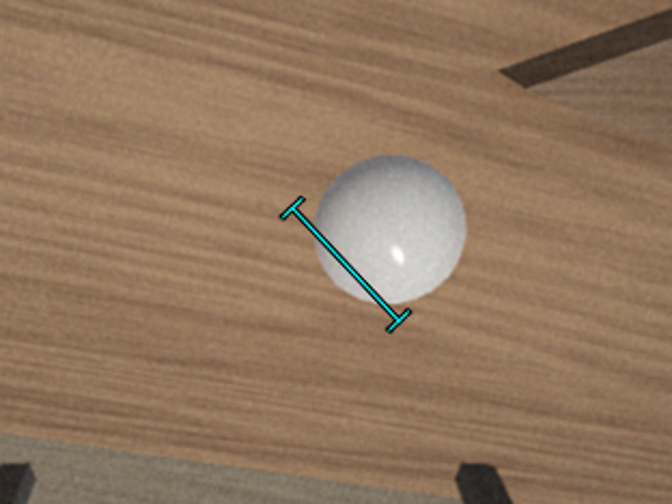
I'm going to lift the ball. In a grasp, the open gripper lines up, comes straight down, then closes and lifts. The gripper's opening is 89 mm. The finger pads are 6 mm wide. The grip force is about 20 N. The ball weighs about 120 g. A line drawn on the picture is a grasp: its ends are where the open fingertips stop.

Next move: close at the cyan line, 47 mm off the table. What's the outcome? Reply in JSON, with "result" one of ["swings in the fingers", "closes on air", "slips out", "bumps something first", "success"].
{"result": "slips out"}
